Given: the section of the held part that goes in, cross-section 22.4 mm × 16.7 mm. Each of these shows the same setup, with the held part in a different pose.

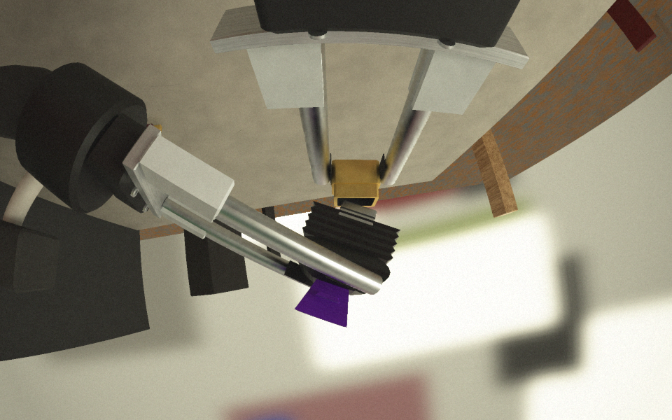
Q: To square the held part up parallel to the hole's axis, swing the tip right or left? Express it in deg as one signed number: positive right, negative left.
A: -18

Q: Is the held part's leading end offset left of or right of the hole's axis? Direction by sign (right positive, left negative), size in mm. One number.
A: 2.0

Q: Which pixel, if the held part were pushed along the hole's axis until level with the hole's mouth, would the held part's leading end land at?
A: (358, 203)

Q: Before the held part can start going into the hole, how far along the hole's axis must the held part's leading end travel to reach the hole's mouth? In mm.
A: 4.8 mm

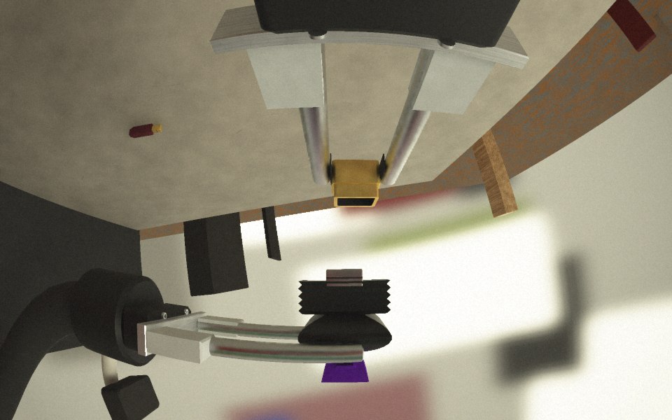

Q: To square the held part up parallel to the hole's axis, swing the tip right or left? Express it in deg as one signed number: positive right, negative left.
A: 0

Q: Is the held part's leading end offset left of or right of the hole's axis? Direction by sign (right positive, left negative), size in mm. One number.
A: -7.5

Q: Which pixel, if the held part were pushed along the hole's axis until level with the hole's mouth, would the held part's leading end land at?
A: (343, 205)

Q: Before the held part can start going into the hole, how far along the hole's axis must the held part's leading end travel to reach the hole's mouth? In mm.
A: 41.8 mm

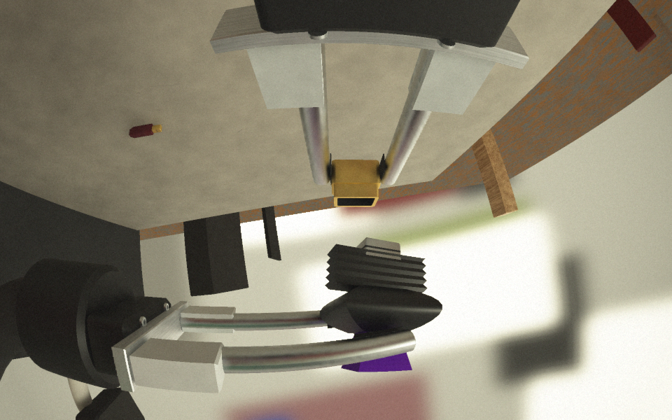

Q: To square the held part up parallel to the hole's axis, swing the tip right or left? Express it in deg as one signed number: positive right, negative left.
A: -2

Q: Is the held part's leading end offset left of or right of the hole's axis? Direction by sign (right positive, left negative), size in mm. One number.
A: 12.9

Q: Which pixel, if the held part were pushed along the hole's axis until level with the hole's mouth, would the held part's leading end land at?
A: (375, 199)

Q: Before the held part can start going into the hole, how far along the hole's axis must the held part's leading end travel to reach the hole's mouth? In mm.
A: 28.6 mm

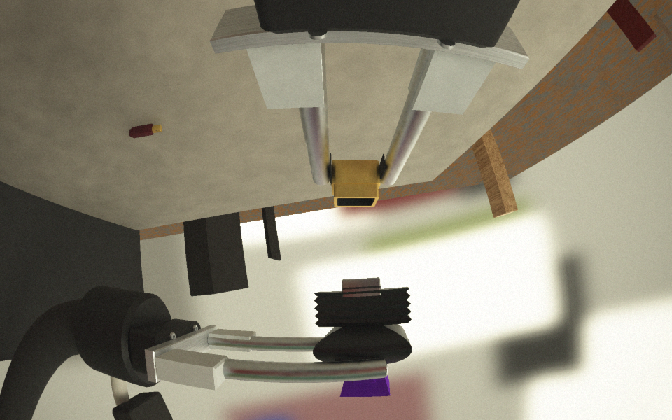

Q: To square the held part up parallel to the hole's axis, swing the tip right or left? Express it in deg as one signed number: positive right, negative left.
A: 3

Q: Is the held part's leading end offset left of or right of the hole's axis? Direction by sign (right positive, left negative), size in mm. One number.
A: 3.1

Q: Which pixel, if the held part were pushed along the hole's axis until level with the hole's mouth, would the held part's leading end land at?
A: (360, 202)

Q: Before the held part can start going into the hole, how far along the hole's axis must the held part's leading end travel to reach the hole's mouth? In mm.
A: 48.0 mm

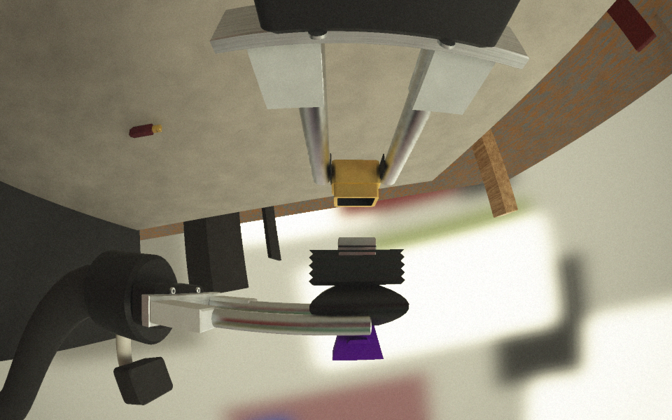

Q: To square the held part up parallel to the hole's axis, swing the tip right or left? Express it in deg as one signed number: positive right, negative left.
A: 0

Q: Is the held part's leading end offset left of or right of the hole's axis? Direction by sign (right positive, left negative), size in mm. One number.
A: 0.0

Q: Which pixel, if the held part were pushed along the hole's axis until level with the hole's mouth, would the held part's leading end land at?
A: (355, 202)

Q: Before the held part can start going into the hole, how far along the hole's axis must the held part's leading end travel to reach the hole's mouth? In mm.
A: 23.9 mm

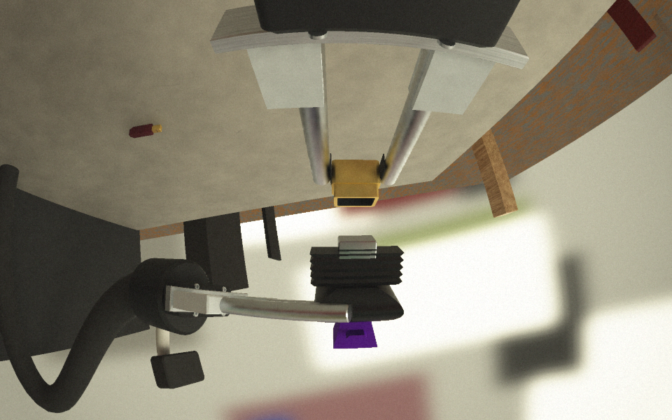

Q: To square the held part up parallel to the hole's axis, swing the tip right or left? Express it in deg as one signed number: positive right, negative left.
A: -2

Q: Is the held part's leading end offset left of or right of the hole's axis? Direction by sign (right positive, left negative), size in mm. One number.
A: 0.3

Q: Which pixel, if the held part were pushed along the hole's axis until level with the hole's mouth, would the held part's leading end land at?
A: (355, 200)

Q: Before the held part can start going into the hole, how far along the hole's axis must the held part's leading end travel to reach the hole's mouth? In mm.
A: 23.6 mm

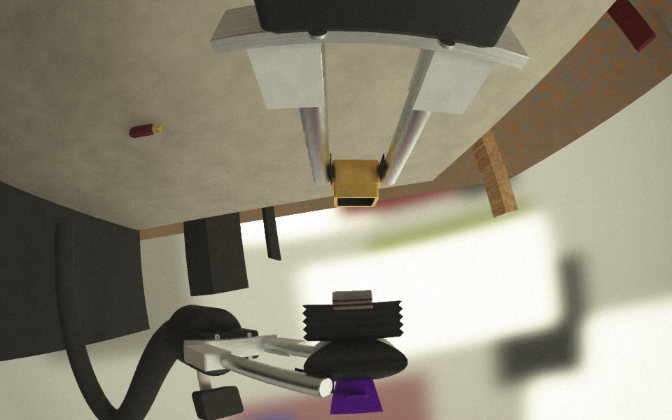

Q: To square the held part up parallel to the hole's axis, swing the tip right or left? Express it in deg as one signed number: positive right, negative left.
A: 2

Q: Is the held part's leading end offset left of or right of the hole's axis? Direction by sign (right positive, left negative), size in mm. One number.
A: -3.0

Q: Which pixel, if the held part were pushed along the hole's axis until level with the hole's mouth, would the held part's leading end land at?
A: (350, 200)

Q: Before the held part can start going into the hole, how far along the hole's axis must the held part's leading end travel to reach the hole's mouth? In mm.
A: 55.5 mm

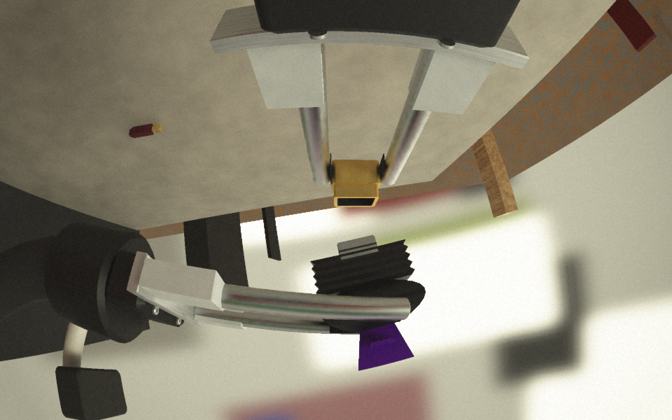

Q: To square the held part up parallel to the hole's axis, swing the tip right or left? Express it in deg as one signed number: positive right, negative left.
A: 12

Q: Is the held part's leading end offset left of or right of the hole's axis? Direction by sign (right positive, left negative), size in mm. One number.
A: -0.3

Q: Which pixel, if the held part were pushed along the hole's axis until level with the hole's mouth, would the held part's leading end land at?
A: (355, 200)

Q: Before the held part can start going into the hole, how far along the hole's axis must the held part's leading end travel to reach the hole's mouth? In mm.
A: 26.9 mm
